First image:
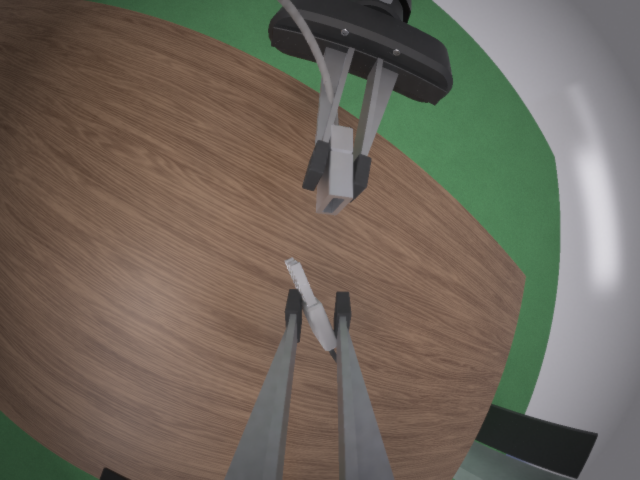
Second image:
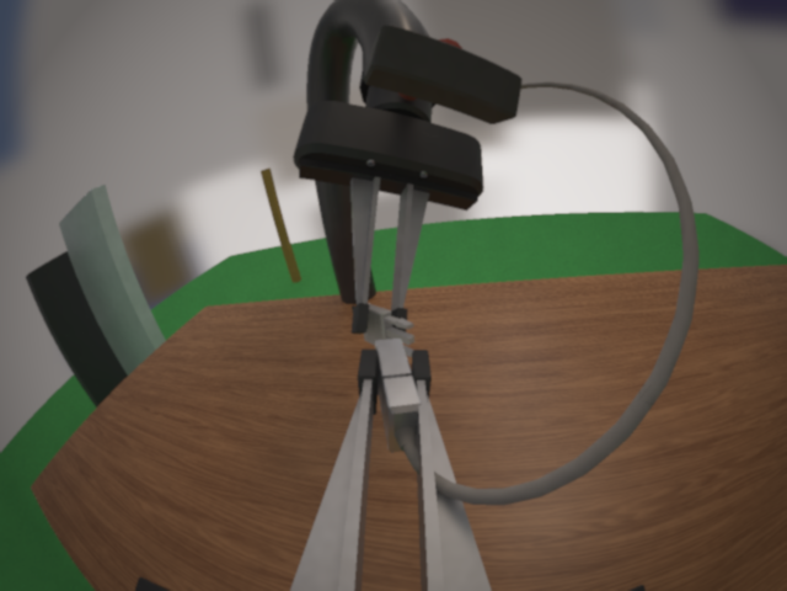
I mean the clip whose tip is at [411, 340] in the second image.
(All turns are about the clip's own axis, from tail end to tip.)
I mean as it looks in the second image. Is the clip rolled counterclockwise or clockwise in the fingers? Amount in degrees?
counterclockwise, 19°
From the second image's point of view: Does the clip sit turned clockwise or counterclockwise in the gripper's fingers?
counterclockwise
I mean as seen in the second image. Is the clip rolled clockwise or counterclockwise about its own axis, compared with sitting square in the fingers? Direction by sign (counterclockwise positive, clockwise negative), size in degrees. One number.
19
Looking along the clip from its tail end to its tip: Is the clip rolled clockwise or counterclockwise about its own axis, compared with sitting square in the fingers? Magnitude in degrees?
clockwise, 19°
